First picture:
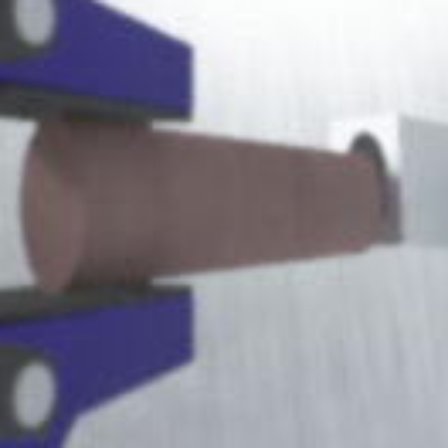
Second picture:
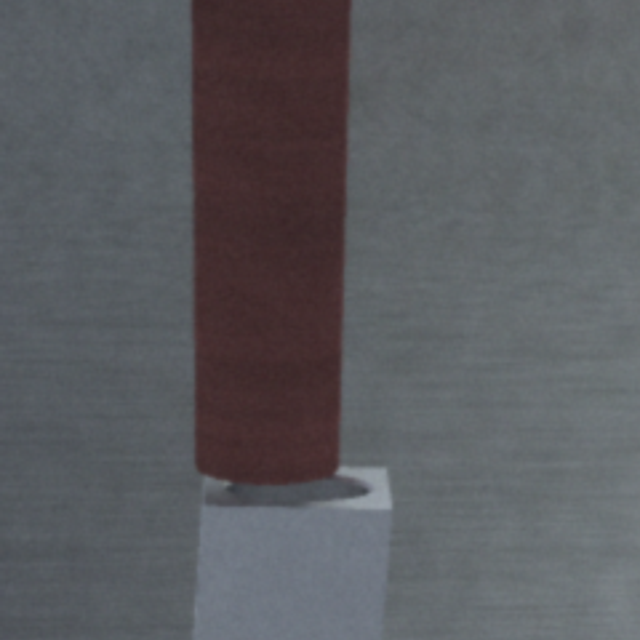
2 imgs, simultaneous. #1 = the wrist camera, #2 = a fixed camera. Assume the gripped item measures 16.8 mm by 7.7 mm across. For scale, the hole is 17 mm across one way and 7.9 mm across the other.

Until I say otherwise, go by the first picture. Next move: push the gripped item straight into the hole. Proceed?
Not yet. Tilt the gripped item's tail end 12° further from the camera, pivoting on its leading end. Twist it 5° anticlockwise, as seen from its tail end. Shift the gripped item 3.6 mm toward the top of the picture and 0.7 mm further from the camera. Then guide it straight in.
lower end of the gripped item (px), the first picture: (359, 203)
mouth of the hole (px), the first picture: (365, 182)
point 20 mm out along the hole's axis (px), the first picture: (297, 174)
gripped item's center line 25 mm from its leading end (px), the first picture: (302, 203)
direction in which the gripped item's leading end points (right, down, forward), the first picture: [0.53, 0.00, 0.85]
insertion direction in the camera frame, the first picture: [0.69, 0.04, 0.72]
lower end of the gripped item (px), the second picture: (267, 466)
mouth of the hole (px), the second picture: (297, 486)
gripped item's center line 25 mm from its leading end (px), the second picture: (269, 285)
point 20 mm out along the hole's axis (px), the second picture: (309, 329)
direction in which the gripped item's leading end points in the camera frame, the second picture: [-0.12, 0.88, 0.45]
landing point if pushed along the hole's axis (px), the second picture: (266, 485)
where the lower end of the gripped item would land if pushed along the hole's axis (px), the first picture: (367, 204)
